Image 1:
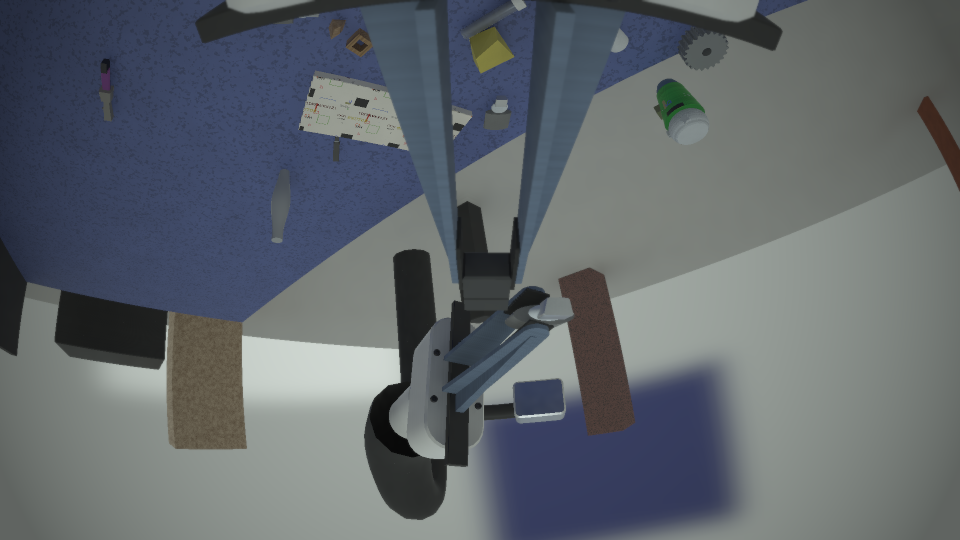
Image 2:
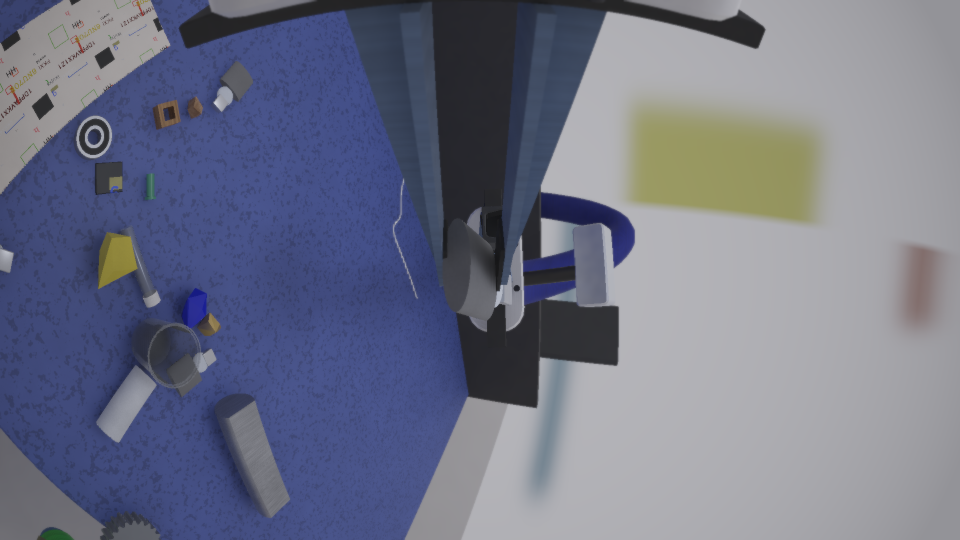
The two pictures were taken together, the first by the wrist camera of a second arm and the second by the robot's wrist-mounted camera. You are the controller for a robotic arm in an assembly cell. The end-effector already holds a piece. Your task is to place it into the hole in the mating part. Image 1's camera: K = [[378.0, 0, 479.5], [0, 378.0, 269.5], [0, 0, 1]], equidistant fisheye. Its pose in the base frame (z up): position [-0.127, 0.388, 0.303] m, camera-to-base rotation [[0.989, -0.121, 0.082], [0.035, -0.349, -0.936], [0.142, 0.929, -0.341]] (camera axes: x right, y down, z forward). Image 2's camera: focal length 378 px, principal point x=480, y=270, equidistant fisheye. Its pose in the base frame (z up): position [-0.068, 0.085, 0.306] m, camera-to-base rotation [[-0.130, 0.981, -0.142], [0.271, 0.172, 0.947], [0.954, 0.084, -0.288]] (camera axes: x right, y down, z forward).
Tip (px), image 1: x=558, y=306
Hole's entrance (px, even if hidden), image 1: x=486, y=298
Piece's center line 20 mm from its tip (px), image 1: x=546, y=313
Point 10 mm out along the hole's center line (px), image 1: x=485, y=309
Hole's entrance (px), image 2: x=495, y=224
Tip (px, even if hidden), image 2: x=503, y=291
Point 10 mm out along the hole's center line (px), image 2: x=494, y=217
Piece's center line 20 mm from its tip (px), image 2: x=487, y=281
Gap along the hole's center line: 2.3 mm
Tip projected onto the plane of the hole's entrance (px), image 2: x=503, y=291
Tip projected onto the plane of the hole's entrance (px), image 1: x=559, y=303
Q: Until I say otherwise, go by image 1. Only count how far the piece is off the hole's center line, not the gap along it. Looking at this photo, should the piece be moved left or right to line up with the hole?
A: It should be moved left.
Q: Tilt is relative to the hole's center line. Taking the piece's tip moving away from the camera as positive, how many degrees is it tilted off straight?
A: -17°
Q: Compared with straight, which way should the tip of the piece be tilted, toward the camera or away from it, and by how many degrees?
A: Away from the camera, 17°
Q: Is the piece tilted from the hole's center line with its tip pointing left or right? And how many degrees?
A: 9° right
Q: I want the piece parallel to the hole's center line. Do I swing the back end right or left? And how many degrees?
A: 9° right
